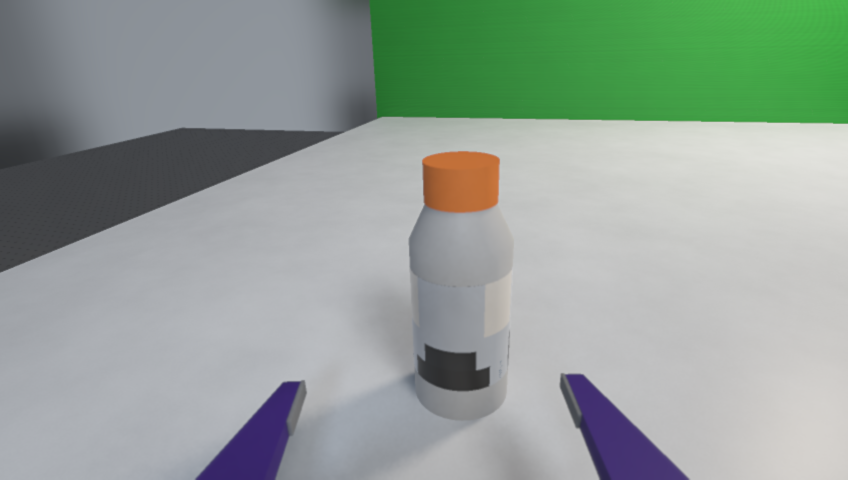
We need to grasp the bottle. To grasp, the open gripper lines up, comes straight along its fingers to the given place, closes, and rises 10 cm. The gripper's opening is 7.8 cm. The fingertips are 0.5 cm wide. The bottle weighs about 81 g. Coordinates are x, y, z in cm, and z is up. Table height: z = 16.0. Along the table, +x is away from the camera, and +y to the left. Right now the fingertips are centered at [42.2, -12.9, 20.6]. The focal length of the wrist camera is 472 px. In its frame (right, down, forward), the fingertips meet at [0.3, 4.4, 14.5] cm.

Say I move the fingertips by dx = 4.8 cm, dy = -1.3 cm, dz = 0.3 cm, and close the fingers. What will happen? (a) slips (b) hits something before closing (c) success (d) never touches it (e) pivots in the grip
c

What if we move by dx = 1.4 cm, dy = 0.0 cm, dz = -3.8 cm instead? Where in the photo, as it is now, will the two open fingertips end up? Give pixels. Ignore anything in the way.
[328, 441] and [541, 436]

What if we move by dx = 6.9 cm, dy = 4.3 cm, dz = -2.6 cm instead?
[254, 333] and [422, 328]
